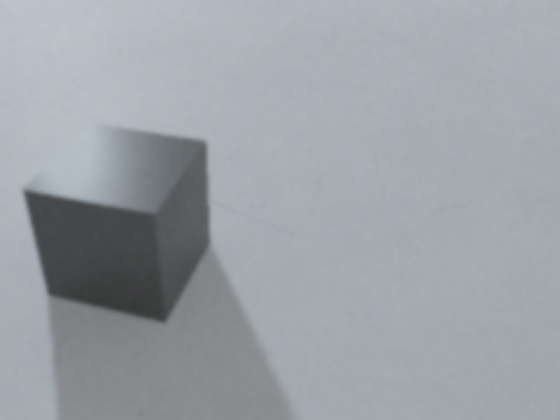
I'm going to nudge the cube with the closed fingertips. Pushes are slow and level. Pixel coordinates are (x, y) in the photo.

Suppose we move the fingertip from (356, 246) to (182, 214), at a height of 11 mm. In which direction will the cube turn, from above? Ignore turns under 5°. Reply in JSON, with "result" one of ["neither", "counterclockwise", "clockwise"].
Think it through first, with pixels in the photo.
In the photo, it goes mostly left.
The center of mass is at (126, 218). Projected to the push's height, it's at (128, 236).
The push's line passes above the center of mass.
Pushing left, above the center of mass, turns it counterclockwise.
Answer: {"result": "counterclockwise"}
